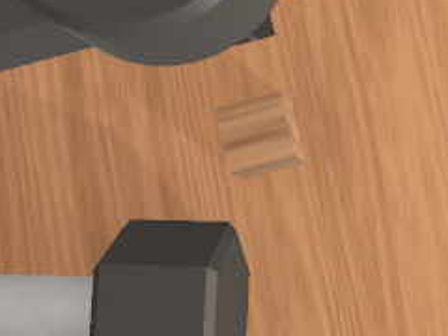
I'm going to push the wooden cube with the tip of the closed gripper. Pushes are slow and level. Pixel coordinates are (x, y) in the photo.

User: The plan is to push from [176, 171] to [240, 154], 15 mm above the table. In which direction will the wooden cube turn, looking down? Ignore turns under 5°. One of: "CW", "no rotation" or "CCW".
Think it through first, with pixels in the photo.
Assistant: In the photo, it goes mostly right.
The center of mass is at [261, 136].
The push's line passes below the center of mass.
Pushing right, below the center of mass, turns it counterclockwise.
Answer: CCW
